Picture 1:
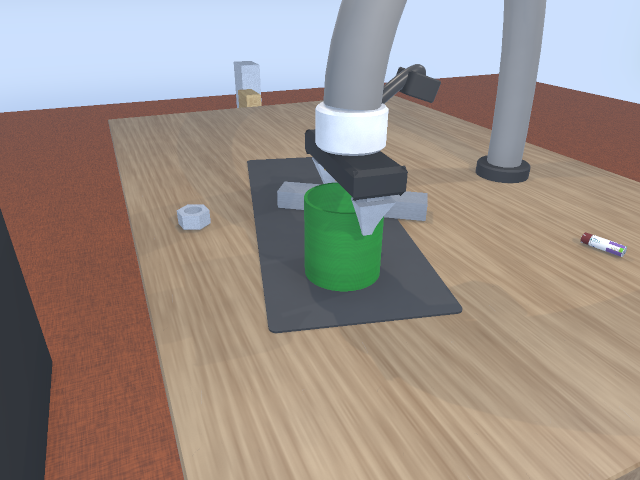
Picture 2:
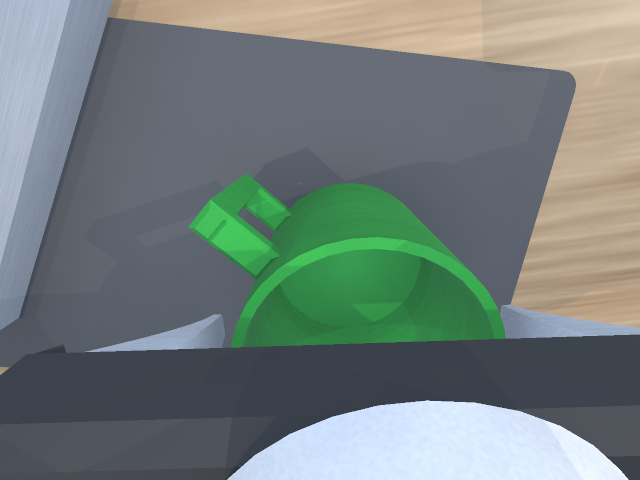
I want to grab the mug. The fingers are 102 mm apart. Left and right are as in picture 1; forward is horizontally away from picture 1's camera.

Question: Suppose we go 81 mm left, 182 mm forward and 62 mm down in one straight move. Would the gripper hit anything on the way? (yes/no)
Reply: yes
